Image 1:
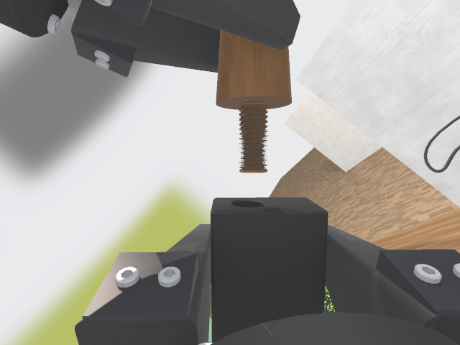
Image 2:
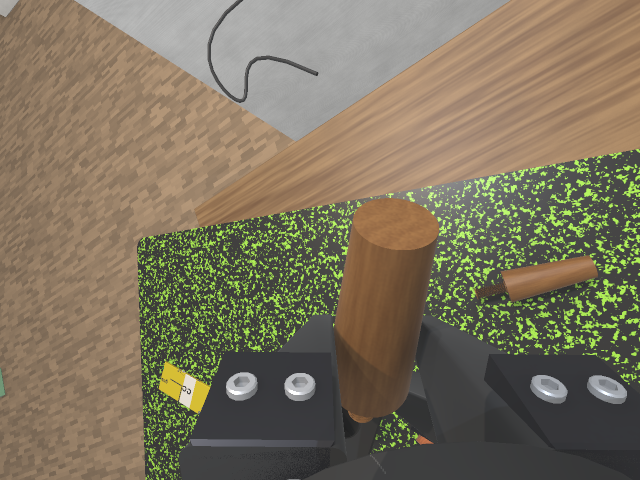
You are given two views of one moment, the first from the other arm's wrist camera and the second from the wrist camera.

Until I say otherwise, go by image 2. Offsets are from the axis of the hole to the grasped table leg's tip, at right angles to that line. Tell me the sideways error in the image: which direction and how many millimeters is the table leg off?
Right, 5.1 mm
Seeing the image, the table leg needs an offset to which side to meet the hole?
The left
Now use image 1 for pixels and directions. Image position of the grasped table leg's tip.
(253, 171)
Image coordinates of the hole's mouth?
(248, 203)
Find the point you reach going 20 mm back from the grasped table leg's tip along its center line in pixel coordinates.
(253, 112)
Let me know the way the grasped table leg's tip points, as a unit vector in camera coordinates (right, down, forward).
[0.01, 1.00, 0.08]
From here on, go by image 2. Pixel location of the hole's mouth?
(343, 420)
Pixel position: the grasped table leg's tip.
(361, 408)
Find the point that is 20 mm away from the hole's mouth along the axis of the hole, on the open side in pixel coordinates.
(348, 394)
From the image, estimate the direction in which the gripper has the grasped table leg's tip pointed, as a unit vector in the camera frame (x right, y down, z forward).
[-0.01, 0.76, 0.65]
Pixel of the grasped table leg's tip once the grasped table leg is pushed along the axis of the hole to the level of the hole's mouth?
(357, 423)
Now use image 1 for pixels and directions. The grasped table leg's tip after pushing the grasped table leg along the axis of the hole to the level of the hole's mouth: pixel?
(252, 206)
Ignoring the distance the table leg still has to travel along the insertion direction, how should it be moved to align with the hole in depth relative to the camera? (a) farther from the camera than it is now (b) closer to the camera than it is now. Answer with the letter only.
a
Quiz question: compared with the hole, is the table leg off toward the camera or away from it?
Toward it
